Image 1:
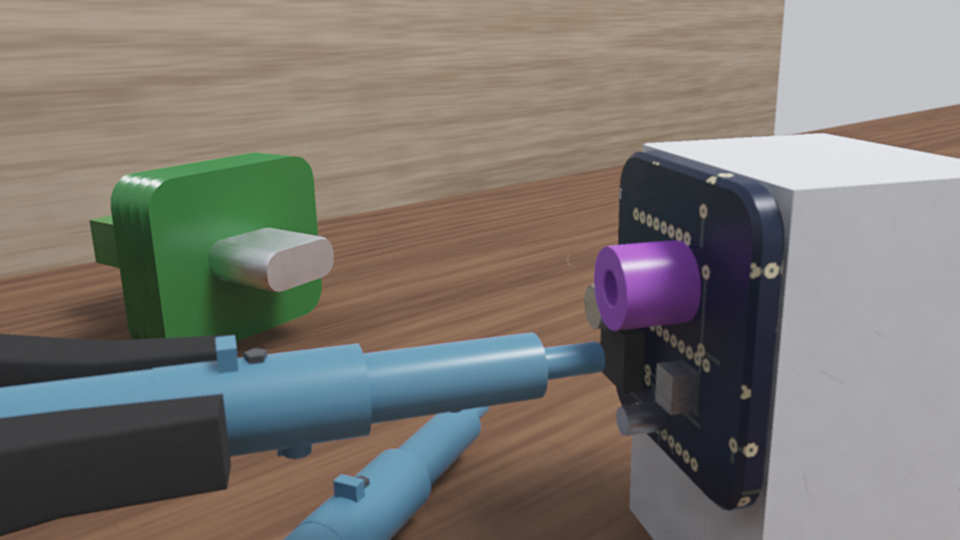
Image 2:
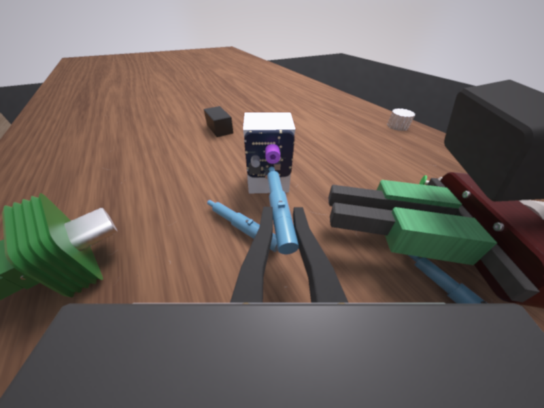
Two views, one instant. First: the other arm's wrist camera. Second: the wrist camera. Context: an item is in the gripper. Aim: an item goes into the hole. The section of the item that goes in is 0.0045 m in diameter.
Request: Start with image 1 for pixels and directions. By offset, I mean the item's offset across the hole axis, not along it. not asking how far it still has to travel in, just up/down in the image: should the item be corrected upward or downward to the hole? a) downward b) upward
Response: b

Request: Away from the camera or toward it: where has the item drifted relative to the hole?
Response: Away from it

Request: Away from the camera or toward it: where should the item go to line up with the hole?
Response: Toward it

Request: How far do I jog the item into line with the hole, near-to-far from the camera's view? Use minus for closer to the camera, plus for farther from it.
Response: -5 mm

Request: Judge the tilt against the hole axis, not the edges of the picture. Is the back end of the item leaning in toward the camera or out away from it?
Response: toward

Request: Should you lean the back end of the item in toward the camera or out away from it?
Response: away

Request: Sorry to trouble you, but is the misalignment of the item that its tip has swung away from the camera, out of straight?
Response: Yes
